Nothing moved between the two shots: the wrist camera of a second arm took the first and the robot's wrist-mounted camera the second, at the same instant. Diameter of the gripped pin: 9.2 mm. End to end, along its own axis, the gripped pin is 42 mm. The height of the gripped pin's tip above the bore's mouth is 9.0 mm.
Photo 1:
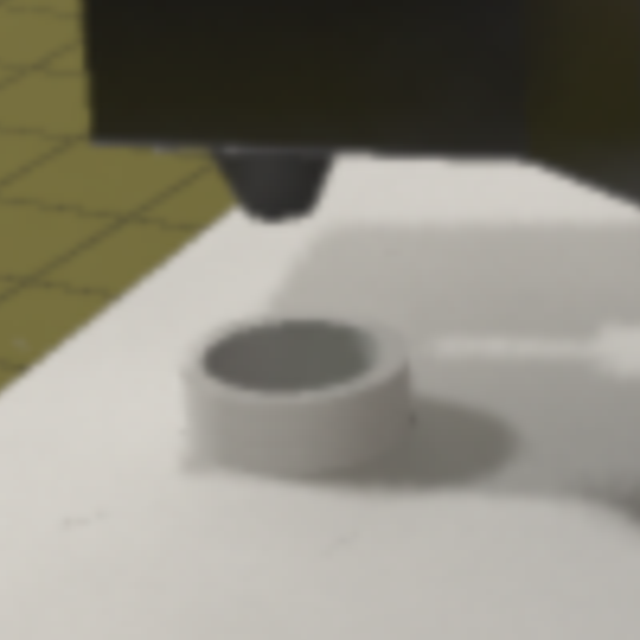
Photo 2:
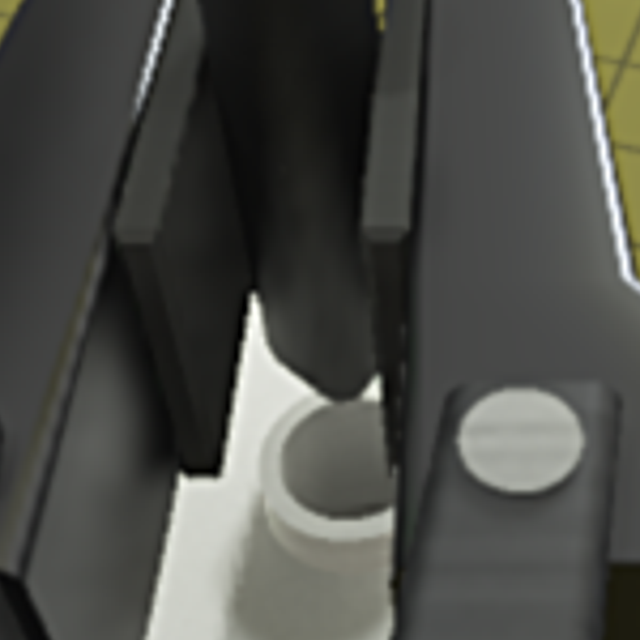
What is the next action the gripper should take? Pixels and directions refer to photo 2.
It's lined up and straight, so slide it straight in.
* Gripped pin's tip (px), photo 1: [280, 209]
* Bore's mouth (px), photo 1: [292, 355]
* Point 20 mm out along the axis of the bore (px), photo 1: [270, 24]
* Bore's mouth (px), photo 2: [352, 457]
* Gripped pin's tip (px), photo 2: [342, 377]
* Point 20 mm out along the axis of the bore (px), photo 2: [325, 268]
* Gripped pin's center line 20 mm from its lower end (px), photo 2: [311, 161]
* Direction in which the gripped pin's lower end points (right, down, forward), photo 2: [0.01, 0.72, 0.69]
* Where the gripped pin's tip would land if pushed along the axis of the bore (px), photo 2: [353, 455]
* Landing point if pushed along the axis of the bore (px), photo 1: [290, 355]

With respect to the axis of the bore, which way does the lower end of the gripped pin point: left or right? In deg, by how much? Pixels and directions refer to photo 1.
0 degrees
